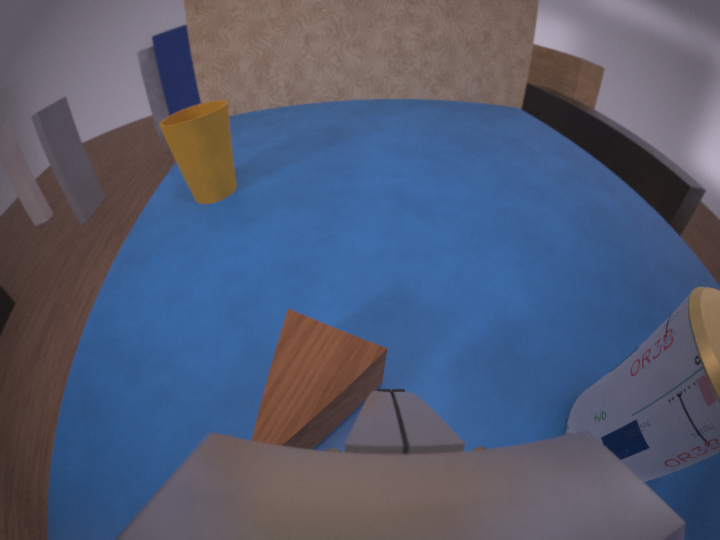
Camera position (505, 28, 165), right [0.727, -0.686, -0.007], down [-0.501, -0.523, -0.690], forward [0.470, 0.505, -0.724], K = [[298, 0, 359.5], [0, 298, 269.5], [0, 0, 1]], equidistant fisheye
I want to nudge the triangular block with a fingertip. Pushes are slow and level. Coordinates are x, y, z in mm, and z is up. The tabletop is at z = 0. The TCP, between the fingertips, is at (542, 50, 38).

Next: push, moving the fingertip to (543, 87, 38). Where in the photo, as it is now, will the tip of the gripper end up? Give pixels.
(336, 348)

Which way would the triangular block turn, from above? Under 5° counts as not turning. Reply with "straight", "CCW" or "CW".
CCW

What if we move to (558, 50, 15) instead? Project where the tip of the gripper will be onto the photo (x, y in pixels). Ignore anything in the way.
(408, 395)

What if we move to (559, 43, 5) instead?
(415, 409)

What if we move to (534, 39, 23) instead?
(391, 438)
